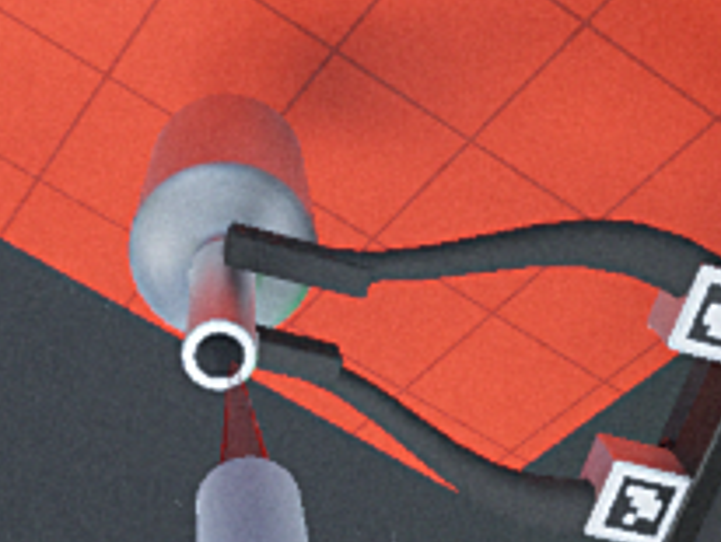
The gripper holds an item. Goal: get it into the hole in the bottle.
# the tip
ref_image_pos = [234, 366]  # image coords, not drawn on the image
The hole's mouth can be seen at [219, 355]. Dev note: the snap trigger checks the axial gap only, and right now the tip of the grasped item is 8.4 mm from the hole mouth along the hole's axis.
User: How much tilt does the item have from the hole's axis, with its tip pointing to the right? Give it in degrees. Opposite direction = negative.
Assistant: -3
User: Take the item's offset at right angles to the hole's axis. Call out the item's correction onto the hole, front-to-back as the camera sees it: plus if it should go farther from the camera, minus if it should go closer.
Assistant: +1.7 mm
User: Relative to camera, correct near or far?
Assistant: Far
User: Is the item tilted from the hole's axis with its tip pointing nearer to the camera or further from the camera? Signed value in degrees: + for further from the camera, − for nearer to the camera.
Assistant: 0
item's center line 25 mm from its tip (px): [241, 436]
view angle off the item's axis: 23°
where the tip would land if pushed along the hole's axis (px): [234, 346]
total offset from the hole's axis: 2.9 mm
